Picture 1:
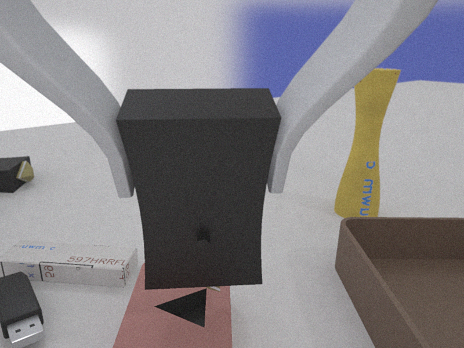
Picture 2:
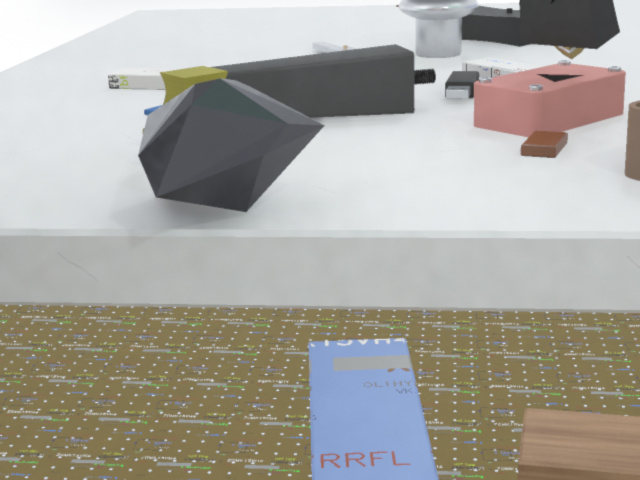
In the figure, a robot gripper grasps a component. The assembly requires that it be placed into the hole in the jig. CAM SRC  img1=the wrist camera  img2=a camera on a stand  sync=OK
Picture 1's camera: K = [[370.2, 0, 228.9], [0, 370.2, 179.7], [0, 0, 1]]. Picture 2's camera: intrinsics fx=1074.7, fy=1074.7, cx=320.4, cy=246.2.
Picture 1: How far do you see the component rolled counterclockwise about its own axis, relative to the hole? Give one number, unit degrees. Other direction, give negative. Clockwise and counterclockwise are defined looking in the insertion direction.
3

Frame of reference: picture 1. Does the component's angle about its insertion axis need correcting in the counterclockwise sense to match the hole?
No.

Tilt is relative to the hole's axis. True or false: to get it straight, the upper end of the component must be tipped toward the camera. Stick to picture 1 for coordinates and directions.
False

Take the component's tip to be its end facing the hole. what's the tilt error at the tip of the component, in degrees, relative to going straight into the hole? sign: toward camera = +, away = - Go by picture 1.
-15°

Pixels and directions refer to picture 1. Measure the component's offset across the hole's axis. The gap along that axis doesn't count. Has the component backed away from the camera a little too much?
Yes

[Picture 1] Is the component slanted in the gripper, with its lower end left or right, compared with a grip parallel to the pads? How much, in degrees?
0 degrees

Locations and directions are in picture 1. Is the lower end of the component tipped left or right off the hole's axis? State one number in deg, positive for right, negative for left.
1
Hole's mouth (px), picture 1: x=188, y=306
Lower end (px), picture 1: x=204, y=280
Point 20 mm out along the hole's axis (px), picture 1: x=187, y=262
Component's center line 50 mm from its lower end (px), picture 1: x=201, y=176
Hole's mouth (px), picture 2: x=558, y=77
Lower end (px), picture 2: x=572, y=55
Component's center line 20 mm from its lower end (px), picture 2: x=566, y=15
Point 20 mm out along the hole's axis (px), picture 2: x=560, y=35
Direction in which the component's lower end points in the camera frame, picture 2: [0.24, 0.85, 0.48]
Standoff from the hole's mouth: 10.7 mm
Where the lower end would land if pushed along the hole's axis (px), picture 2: x=571, y=77
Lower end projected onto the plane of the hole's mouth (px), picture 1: x=204, y=303

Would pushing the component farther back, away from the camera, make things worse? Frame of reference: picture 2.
No

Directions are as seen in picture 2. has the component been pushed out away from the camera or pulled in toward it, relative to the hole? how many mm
pulled in toward the camera, 2.3 mm
